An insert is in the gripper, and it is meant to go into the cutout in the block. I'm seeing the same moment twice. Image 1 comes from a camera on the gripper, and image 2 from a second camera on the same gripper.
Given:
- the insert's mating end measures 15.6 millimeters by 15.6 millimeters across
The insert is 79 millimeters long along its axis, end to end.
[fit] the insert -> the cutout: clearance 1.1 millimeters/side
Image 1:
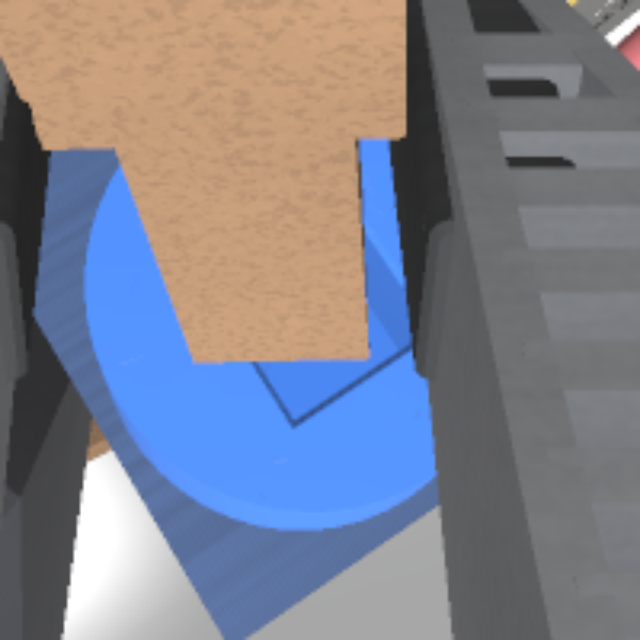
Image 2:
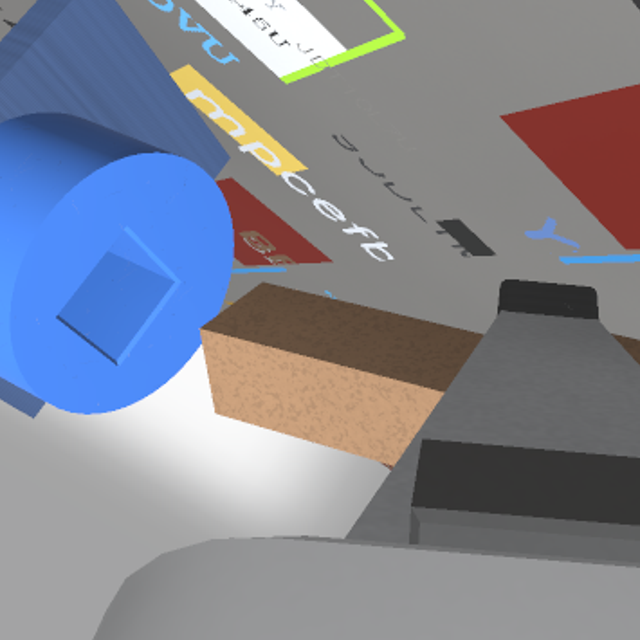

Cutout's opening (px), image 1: (317, 303)
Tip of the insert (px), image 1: (280, 276)
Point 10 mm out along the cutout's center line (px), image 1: (323, 283)
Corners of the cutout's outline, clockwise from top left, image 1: (204, 278), (339, 192), (432, 328), (294, 419)
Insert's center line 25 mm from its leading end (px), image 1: (259, 170)
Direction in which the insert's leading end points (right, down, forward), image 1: [0.10, 0.51, 0.86]
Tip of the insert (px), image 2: (239, 346)
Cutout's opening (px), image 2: (122, 298)
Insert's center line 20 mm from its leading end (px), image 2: (348, 375)
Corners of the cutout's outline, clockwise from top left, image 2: (126, 231), (177, 283), (119, 362), (60, 316)
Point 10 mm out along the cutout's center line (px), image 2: (164, 318)
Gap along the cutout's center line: 30.7 mm
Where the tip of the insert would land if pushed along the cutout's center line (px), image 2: (101, 281)
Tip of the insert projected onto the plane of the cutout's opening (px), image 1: (269, 337)
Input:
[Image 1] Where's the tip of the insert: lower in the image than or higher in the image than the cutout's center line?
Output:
Lower
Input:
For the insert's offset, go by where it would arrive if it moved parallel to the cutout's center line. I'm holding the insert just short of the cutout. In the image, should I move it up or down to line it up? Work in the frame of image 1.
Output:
up
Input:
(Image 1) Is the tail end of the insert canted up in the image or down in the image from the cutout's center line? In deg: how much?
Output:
7° up
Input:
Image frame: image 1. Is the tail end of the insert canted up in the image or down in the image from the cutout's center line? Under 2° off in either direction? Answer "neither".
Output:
Up
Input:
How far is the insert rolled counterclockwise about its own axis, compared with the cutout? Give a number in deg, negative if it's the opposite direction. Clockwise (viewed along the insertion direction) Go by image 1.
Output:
-32
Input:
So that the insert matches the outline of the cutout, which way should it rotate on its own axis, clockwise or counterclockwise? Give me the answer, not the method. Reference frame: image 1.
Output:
Counterclockwise
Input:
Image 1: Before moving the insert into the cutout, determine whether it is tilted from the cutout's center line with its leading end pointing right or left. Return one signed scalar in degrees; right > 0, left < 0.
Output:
+6
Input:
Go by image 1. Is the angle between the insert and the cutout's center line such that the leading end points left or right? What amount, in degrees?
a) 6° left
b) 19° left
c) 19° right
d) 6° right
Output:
d
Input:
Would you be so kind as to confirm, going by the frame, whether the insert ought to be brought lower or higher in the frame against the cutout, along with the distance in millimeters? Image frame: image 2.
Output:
Lower, 1.0 mm
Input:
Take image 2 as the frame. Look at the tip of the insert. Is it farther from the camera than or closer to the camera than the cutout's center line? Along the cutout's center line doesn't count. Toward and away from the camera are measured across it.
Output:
Closer
